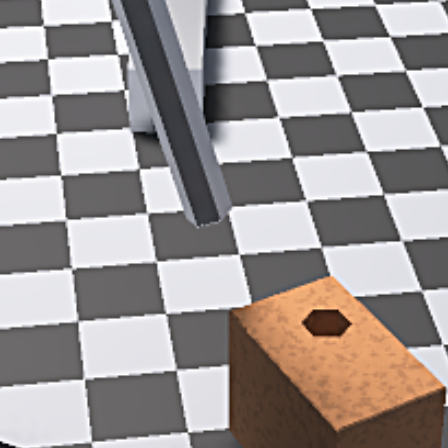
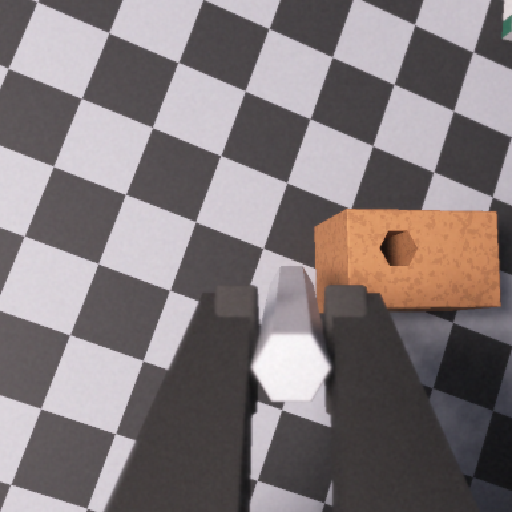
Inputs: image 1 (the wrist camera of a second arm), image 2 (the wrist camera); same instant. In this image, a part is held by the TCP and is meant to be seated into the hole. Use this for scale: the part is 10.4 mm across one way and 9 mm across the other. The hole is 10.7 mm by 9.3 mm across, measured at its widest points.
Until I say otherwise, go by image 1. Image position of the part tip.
[210, 214]
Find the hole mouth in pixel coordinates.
[326, 323]
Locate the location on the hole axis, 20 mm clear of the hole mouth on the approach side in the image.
[330, 245]
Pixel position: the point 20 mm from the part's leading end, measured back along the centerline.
[183, 134]
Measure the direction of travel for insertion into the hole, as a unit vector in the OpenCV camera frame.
[-0.02, 0.82, 0.57]
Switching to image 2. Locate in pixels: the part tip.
[291, 284]
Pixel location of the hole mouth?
[398, 248]
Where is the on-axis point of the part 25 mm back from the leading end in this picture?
[291, 300]
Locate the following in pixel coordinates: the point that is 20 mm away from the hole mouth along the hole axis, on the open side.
[428, 238]
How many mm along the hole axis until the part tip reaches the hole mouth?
11.7 mm
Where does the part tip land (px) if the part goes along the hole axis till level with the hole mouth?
[281, 287]
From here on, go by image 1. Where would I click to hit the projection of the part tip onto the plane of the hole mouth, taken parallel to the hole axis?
[210, 258]
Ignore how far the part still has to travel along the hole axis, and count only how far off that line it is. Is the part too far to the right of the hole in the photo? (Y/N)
N
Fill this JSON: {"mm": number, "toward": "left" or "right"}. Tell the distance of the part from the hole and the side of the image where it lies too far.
{"mm": 25.2, "toward": "left"}
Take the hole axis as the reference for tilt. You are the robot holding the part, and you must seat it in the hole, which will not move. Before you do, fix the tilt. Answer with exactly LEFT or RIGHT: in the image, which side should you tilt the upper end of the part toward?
RIGHT
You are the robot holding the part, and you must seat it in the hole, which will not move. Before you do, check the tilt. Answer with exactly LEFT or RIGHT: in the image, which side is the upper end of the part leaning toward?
LEFT
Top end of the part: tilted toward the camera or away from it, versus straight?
Away
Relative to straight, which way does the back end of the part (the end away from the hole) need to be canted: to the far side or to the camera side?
Camera side
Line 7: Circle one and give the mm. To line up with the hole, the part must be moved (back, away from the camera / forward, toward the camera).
Forward, toward the camera, 21.9 mm
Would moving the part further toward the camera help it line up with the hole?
Yes
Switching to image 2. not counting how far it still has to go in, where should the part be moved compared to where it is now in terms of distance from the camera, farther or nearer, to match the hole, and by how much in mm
farther, 33.4 mm
